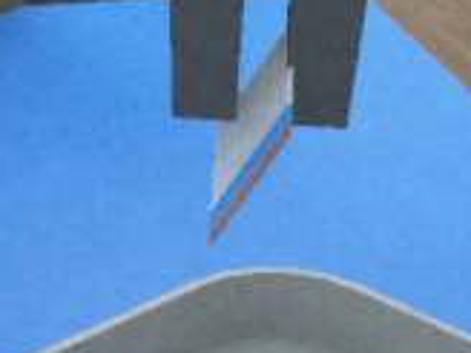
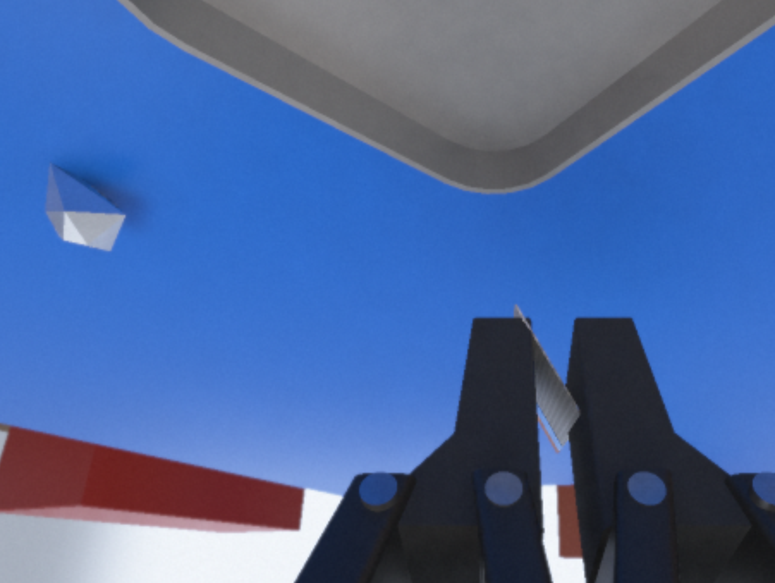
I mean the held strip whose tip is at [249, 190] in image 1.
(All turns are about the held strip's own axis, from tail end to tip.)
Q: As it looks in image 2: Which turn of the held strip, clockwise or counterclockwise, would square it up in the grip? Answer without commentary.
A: Clockwise

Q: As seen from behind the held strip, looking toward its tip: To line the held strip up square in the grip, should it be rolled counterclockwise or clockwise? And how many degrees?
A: 28 degrees clockwise

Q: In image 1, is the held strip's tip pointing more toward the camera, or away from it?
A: Toward

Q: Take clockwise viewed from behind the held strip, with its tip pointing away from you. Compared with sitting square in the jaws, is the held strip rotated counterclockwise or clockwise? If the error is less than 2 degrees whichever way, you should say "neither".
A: Counterclockwise

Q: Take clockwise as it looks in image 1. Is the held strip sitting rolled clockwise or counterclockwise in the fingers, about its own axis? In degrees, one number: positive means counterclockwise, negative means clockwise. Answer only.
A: -28
